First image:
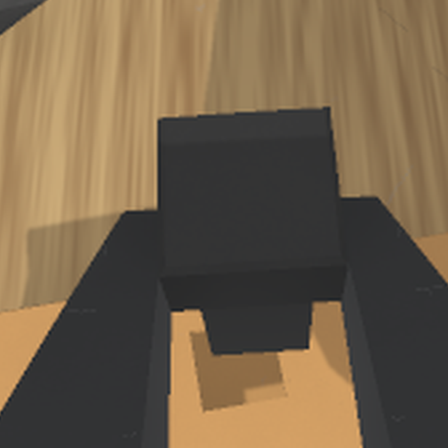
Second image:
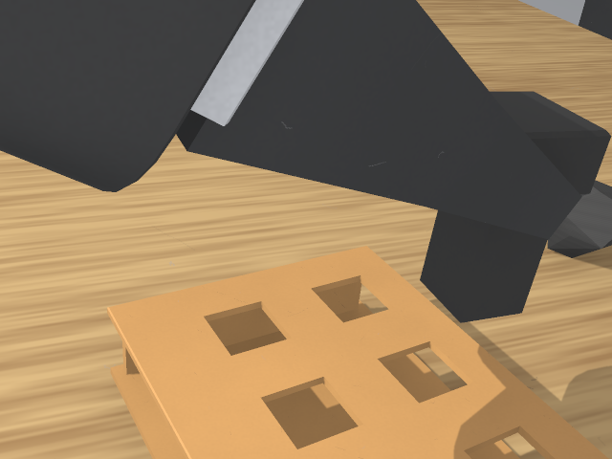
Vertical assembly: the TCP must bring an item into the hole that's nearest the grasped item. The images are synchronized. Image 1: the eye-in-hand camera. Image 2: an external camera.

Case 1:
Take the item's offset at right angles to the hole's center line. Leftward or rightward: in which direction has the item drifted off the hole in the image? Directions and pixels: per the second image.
Rightward
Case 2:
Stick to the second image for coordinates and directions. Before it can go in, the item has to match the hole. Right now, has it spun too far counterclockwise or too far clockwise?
clockwise
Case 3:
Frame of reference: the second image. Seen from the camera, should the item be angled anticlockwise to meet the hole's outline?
Yes
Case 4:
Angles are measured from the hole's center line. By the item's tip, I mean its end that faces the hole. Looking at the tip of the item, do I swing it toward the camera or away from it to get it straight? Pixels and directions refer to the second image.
Away
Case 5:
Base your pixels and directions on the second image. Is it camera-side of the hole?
Yes.
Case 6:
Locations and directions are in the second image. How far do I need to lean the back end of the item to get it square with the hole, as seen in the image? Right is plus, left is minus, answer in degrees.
-2.1°
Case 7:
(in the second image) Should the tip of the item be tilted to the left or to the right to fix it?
The tip should be tilted to the right.
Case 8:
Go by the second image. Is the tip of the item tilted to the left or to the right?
The tip is tilted to the left.
